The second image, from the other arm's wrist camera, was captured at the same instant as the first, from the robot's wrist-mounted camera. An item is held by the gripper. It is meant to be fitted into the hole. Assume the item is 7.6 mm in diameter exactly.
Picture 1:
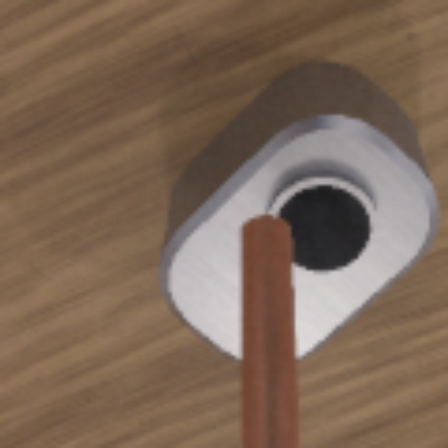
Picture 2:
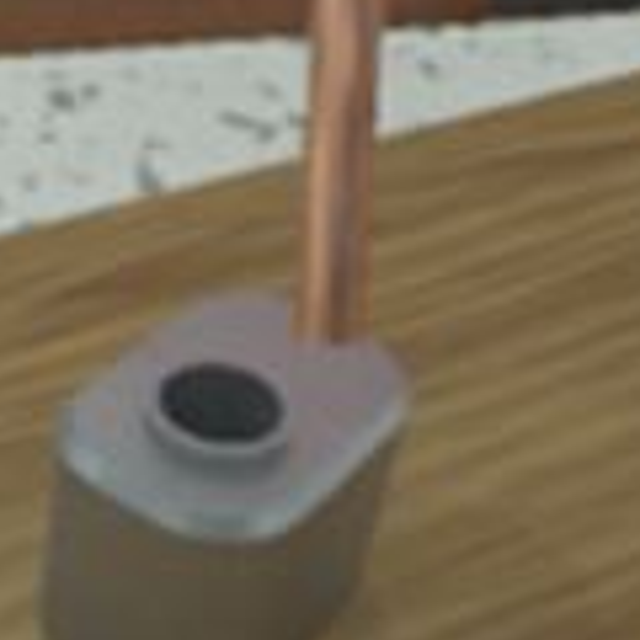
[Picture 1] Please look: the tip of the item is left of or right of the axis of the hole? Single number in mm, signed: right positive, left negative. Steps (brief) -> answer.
Tip at [265, 232], hole at [322, 229]
Gap along the axis ≈ 14.4 mm
Pushed straight in, it lands at [265, 196]
Its miss has a component of 55.2 px left
Scale that way ≈ 6.4 px/mm
Offset = 55.2 / 6.4 = 8.6 mm
So: -8.6

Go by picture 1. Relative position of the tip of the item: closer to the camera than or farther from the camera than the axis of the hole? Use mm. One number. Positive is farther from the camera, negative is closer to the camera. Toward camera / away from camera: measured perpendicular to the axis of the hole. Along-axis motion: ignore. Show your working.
Picture 1: tip at [265, 232], hole at [322, 229]
Picture 2: tip at [327, 337], hole at [220, 403]
Let g be the gap along the axis, d the offset away from picture 1's camera, and s the offset to the right in picture 1
s ≈ -8.6 mm
In picture 1 it looks -0.3 mm out along the axis: 0.39 g + 0.92 d + 0.05 s = -0.3
In picture 2 it looks 9.4 mm out along the axis: 0.78 g + 0.59 d - 0.21 s = 9.4
Solving: g = 14.2 mm, d = -5.9 mm
So: -5.9

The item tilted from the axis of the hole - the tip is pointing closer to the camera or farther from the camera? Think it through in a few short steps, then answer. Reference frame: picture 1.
If it were straight, the item would be seen about 23° from end-on
It's seen about 47° from end-on
Its rear end leans 47 - 23 = 24° farther from the camera, so its tip points closer to the camera
So: Closer
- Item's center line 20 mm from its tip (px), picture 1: [268, 338]
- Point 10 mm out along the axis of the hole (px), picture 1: [325, 254]
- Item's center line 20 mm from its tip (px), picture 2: [338, 156]
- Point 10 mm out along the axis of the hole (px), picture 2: [233, 336]
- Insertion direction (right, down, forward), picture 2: [-0.04, 0.79, 0.61]
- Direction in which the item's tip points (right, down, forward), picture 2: [-0.01, 0.97, 0.23]
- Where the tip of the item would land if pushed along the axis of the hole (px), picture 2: [305, 435]

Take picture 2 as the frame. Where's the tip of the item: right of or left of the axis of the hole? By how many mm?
10.2 mm right

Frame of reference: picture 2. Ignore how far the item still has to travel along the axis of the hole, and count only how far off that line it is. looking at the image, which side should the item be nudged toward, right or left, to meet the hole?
left
